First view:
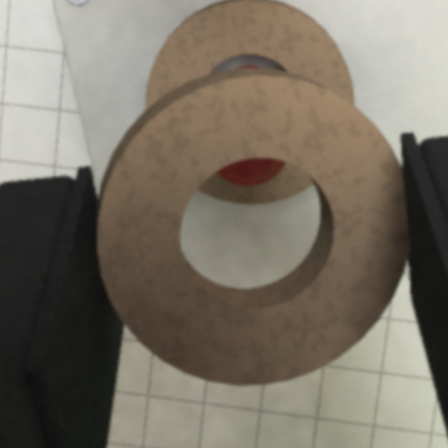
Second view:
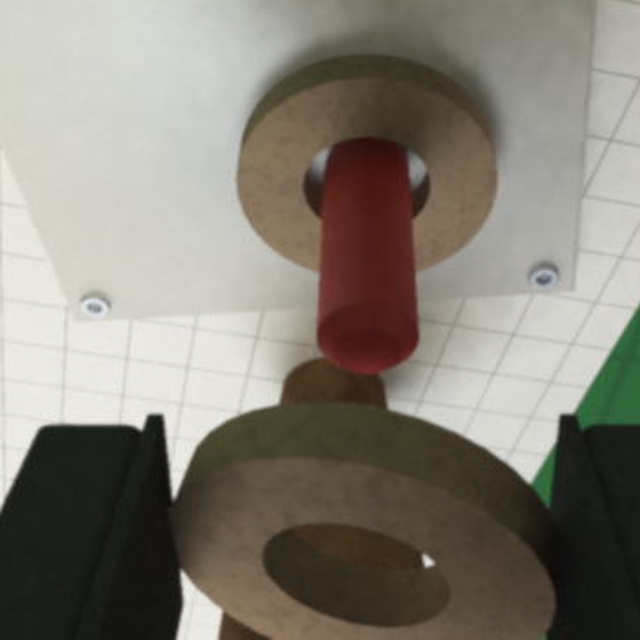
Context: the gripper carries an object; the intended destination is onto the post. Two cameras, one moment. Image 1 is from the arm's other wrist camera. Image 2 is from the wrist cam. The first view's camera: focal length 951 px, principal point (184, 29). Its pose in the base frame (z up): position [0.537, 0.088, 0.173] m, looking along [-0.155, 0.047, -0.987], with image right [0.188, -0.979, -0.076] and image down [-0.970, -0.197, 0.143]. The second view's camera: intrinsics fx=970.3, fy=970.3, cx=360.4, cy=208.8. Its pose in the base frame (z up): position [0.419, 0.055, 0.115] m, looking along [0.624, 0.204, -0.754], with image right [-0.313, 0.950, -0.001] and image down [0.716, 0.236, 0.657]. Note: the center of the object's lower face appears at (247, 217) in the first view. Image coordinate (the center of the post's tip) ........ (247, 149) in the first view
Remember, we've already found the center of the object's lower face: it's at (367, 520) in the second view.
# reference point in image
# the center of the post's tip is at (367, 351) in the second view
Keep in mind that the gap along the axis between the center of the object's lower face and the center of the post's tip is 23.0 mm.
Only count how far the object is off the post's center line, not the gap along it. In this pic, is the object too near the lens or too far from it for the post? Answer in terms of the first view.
Too far

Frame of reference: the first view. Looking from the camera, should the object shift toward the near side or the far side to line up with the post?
Near side

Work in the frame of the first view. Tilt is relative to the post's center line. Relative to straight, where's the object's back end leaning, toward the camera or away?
It's leaning toward the camera.

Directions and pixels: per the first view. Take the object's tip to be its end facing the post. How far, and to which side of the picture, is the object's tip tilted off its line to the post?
11° to the left

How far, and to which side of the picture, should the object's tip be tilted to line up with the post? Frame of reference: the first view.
11° to the right

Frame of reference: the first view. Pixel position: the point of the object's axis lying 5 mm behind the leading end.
(256, 230)

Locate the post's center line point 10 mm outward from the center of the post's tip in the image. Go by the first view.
(246, 169)

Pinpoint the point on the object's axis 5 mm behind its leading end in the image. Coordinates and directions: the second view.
(357, 567)

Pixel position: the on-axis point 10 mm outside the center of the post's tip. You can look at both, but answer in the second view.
(368, 422)

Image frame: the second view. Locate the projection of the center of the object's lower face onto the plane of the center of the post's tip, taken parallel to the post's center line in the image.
(366, 340)

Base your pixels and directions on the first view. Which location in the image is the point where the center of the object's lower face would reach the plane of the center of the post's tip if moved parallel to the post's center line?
(249, 162)

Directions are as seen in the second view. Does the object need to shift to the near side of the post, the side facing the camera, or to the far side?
far

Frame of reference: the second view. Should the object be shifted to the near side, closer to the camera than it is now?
No
